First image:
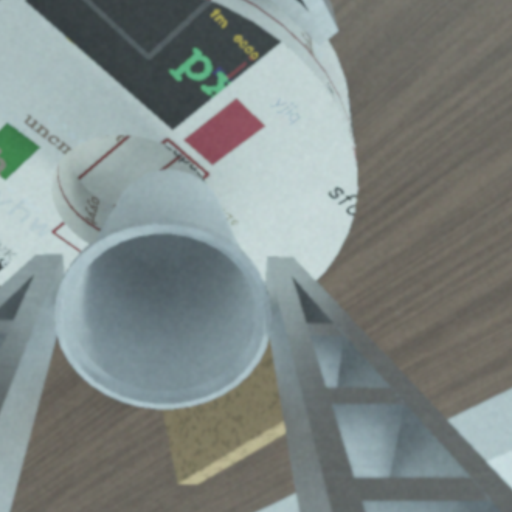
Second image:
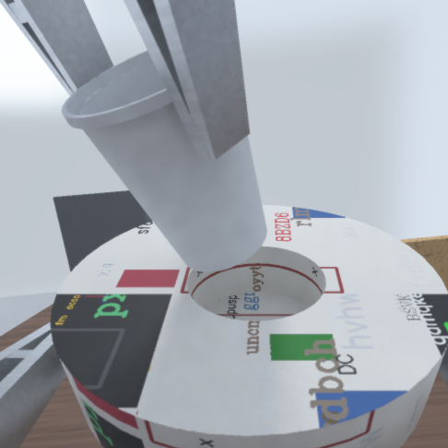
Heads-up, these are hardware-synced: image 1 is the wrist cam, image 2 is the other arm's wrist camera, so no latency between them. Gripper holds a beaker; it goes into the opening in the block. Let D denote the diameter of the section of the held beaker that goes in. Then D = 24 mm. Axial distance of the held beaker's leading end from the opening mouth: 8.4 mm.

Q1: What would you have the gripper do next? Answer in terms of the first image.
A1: Swing the beaker's rear end 19° away from the camera, pivoting on its leading end. Move the beaker 9 mm left. Then guide it straight in.
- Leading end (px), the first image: (169, 221)
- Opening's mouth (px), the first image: (131, 202)
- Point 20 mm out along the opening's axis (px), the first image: (117, 263)
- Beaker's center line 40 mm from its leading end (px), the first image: (164, 316)
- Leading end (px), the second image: (224, 241)
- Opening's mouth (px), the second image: (256, 278)
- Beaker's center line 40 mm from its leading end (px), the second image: (152, 83)
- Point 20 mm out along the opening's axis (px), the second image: (255, 207)
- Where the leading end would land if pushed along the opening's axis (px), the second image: (226, 268)
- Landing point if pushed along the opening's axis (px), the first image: (173, 197)
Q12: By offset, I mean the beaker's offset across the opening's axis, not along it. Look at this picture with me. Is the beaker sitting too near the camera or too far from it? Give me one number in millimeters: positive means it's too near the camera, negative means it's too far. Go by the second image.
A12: -6 mm
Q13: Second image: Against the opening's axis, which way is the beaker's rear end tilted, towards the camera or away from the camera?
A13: Towards
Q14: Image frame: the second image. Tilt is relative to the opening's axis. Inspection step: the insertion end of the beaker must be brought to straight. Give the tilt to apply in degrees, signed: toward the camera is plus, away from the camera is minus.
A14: 8°
